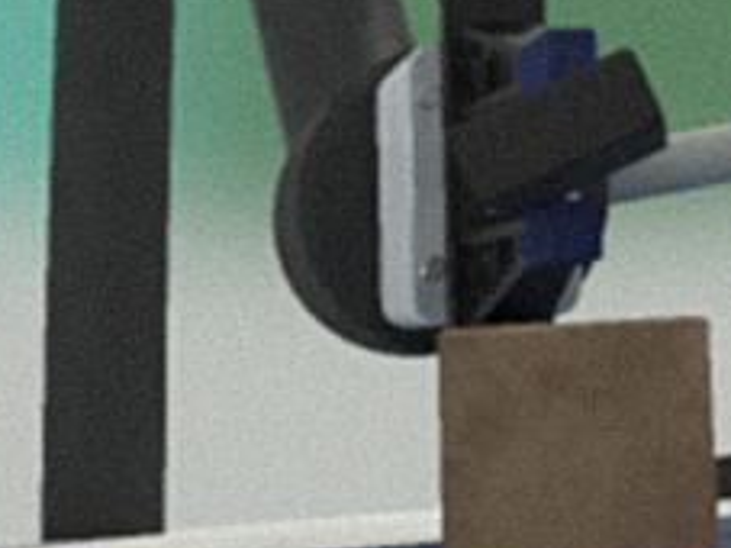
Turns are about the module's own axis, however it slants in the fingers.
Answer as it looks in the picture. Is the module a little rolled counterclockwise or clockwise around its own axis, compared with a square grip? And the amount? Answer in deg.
Counterclockwise, 22 degrees
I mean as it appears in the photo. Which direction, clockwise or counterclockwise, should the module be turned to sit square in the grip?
Clockwise
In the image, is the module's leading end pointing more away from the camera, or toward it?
Toward
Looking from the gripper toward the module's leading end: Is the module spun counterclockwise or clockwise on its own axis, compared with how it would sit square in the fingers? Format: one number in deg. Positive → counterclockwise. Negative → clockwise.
-22
